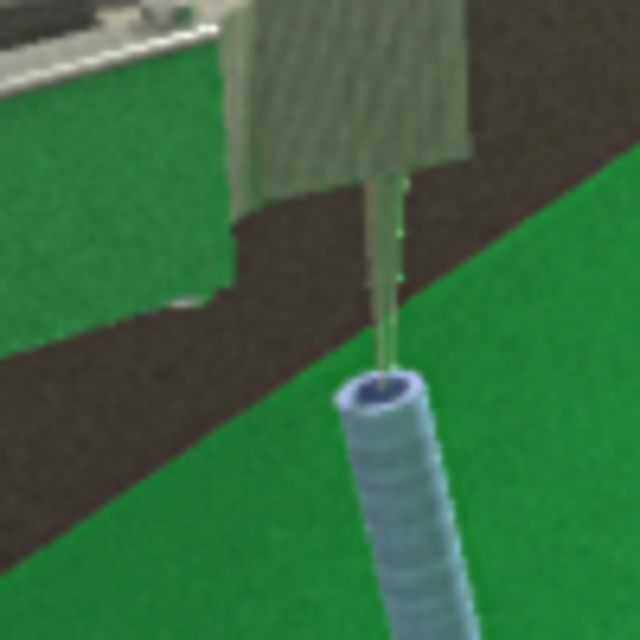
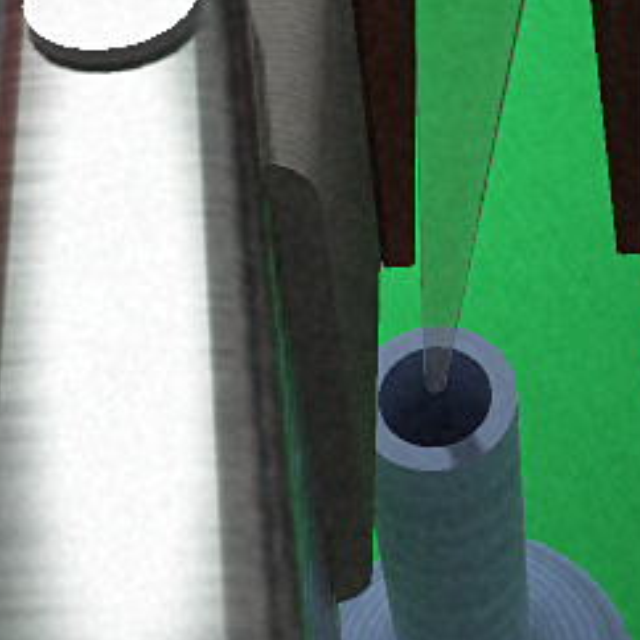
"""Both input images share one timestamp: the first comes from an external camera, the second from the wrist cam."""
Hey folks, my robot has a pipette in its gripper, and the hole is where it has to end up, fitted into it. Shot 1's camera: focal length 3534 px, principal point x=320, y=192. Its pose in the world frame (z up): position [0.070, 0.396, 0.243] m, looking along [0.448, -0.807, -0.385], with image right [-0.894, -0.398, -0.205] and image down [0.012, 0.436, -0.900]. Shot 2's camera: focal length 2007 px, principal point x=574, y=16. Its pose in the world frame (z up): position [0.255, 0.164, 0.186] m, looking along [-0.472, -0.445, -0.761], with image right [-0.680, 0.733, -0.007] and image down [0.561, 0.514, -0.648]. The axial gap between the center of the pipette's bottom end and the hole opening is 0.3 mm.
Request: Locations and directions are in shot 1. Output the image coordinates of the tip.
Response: x=385, y=386

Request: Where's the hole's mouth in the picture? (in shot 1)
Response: x=380, y=390

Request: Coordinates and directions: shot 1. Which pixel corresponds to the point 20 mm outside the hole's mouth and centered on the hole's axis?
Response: x=338, y=208

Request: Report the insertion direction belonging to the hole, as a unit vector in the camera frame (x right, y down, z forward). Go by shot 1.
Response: [0.20, 0.90, 0.39]

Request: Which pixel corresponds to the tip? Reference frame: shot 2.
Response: x=434, y=384

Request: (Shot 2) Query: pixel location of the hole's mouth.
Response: x=435, y=396

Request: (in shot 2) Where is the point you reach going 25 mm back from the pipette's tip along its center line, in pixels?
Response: x=465, y=34

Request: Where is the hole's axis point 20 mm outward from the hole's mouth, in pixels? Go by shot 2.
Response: x=409, y=177

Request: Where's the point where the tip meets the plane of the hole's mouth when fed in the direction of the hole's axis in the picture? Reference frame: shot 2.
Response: x=435, y=386

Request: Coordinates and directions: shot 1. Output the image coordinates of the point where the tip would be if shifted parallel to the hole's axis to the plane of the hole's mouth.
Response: x=385, y=388

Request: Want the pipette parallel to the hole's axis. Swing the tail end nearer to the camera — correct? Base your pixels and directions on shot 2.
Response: Yes

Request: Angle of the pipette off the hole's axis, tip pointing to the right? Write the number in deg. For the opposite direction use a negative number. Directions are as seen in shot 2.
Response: -7

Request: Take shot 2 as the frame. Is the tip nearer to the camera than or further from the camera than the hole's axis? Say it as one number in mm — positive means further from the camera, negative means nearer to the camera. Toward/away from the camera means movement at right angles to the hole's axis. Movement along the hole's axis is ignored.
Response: 0.6

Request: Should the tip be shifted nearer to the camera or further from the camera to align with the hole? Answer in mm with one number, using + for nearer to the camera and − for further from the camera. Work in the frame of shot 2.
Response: 0.6

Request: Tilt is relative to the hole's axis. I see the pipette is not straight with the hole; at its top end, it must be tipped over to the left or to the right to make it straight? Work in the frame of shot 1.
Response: It must be tipped to the left.

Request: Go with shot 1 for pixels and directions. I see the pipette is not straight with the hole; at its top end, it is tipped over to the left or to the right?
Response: It is tipped to the right.

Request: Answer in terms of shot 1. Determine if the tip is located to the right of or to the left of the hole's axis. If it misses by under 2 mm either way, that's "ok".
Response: ok
